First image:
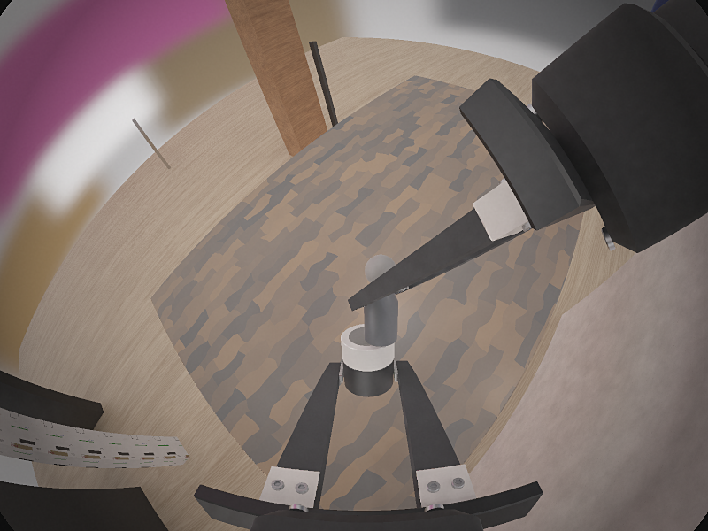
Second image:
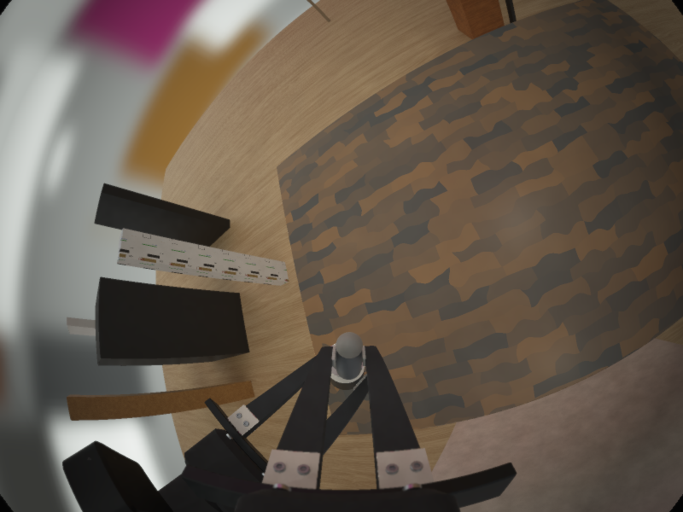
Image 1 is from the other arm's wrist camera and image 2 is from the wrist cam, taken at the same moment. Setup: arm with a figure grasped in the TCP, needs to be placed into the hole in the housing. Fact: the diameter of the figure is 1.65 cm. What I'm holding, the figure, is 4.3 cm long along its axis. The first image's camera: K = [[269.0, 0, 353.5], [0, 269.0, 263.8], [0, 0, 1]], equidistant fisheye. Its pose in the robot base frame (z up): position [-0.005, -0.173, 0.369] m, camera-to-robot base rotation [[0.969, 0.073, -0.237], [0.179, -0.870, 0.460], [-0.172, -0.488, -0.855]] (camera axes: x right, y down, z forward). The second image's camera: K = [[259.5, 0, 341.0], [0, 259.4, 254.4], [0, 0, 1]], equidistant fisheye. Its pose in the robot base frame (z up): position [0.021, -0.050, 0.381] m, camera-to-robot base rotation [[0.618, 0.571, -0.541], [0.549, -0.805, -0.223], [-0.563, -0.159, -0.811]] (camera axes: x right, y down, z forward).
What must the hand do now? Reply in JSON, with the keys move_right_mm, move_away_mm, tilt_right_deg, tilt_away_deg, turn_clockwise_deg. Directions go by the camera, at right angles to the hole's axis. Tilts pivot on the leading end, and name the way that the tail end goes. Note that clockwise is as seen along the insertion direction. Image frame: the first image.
{"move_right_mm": -6.7, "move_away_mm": 4.1, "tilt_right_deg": -1, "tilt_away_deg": -2, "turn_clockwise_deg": 0}
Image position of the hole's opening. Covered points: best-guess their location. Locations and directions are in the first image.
(367, 335)
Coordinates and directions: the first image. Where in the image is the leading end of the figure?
(380, 338)
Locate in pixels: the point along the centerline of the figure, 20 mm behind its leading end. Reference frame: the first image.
(381, 302)
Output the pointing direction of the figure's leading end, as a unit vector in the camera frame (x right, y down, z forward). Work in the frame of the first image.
[0.04, 0.97, 0.23]
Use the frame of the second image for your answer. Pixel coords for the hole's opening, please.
(344, 358)
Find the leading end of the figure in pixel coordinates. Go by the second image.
(348, 368)
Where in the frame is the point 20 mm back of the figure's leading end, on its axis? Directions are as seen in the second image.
(349, 356)
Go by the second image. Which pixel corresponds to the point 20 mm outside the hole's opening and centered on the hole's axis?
(344, 346)
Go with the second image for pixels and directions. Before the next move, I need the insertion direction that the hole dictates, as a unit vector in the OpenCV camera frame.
[0.04, 0.72, 0.70]
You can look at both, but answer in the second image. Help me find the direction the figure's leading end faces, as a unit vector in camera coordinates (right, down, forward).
[0.01, 0.73, 0.69]
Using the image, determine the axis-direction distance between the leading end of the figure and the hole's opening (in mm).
0.4
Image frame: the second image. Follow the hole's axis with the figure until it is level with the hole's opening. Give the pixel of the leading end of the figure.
(348, 368)
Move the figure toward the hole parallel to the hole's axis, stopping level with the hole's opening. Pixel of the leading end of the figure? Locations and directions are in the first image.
(380, 339)
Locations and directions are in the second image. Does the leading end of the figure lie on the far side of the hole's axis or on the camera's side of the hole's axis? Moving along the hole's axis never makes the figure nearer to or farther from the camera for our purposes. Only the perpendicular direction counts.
camera's side
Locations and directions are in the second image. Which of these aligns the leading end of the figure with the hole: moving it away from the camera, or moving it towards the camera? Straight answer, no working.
away
